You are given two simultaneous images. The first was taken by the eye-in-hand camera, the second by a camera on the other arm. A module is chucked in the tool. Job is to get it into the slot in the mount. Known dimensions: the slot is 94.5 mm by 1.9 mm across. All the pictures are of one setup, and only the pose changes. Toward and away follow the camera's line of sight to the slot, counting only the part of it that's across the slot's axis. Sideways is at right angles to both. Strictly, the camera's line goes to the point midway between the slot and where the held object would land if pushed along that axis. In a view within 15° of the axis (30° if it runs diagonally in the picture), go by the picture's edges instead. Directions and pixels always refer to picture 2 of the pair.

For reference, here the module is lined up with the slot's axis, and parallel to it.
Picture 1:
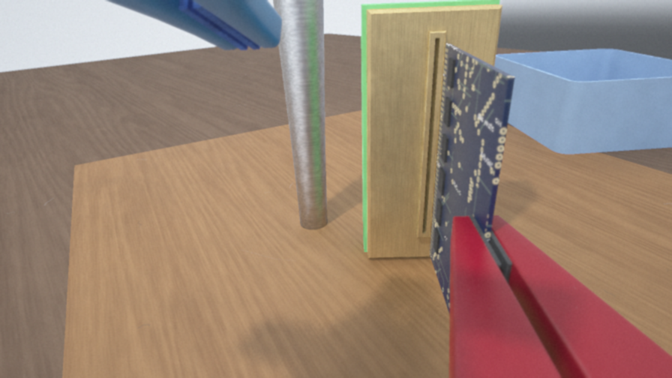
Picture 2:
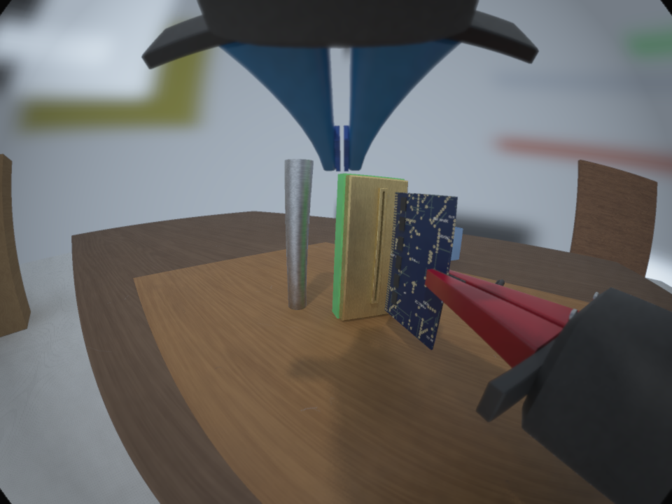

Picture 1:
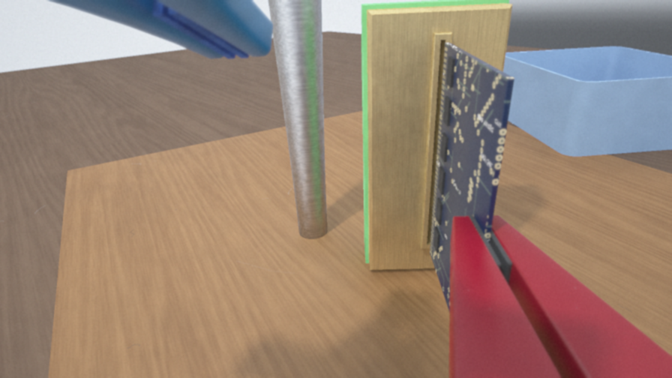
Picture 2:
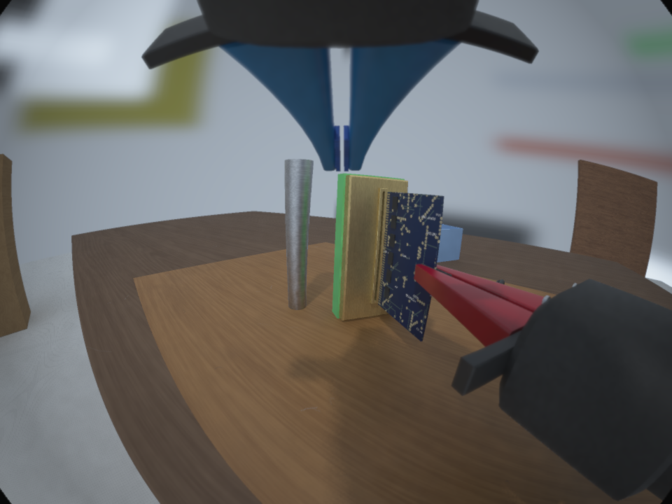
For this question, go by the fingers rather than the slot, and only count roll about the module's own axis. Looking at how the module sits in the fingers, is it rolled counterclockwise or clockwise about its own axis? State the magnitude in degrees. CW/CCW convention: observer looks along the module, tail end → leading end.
0 deg
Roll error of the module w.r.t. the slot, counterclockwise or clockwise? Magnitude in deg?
0 deg
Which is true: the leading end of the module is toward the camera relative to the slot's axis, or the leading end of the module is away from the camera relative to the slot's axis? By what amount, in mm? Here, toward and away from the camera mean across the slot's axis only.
0.0 mm

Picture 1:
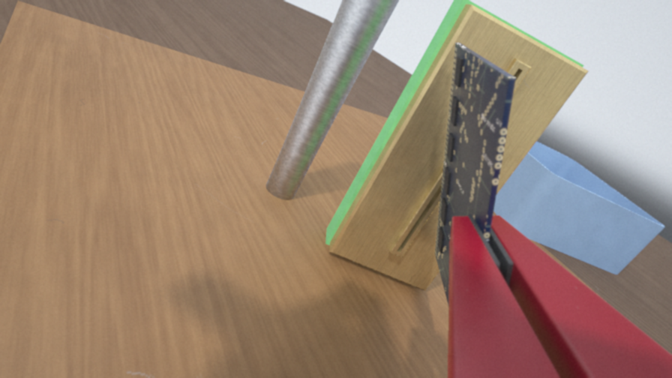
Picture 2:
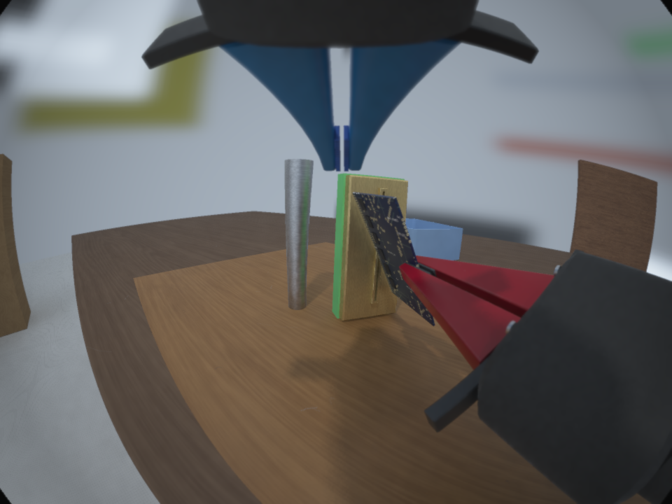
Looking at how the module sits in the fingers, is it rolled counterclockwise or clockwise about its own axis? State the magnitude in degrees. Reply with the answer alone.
1 deg clockwise
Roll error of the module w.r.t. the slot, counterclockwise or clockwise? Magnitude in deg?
27 deg counterclockwise
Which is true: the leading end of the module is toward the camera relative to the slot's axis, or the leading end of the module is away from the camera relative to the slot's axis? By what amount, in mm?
6.9 mm toward

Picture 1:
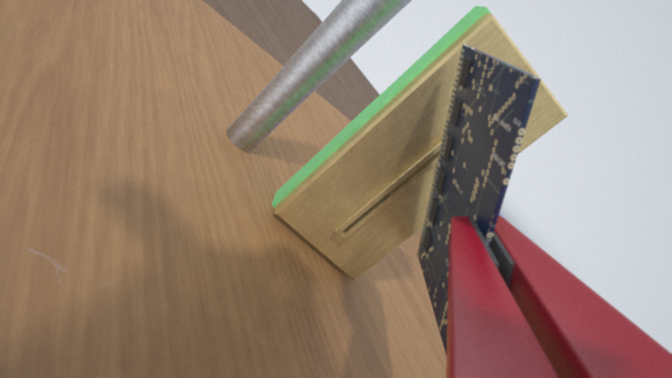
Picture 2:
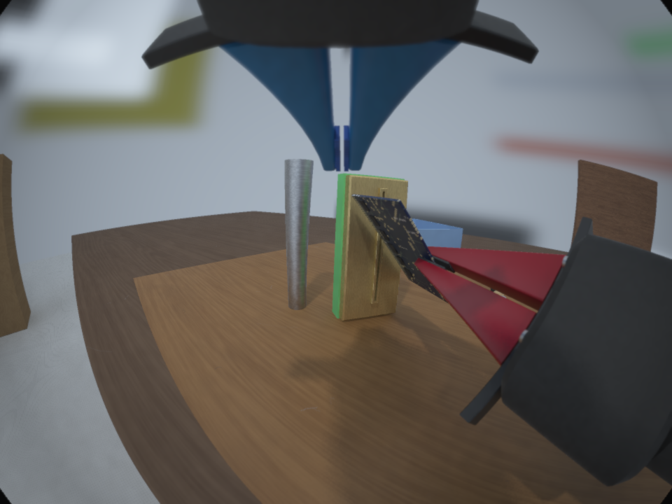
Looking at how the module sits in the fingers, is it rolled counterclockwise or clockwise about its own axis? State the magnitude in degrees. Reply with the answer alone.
7 deg clockwise
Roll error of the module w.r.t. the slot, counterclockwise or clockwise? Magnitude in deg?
40 deg counterclockwise

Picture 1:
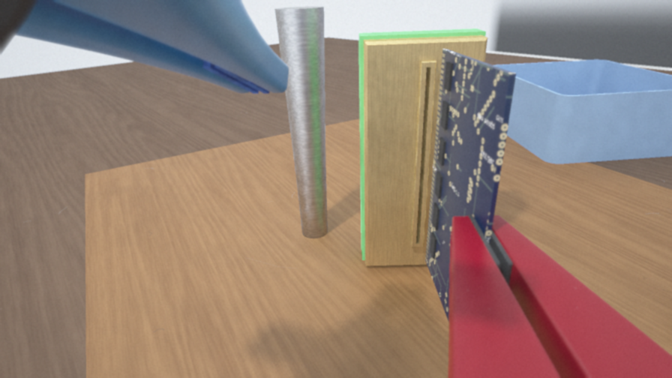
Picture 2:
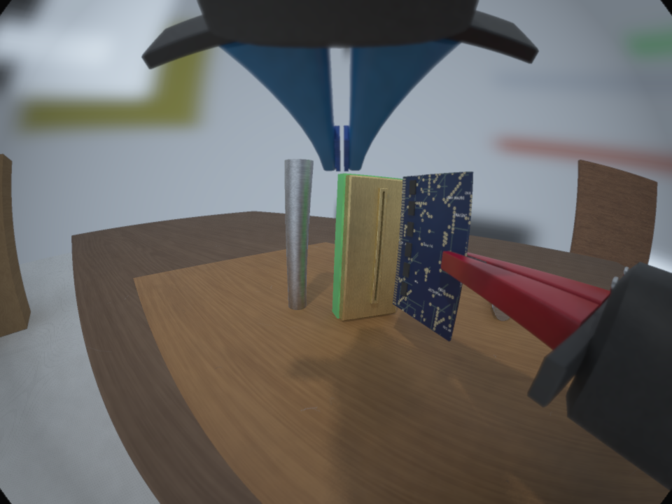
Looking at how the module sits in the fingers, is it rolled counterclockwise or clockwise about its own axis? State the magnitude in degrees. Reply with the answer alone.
1 deg clockwise
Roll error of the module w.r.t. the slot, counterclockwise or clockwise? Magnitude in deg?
1 deg clockwise
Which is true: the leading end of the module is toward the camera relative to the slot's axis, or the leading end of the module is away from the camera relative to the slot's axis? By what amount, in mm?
4.6 mm toward
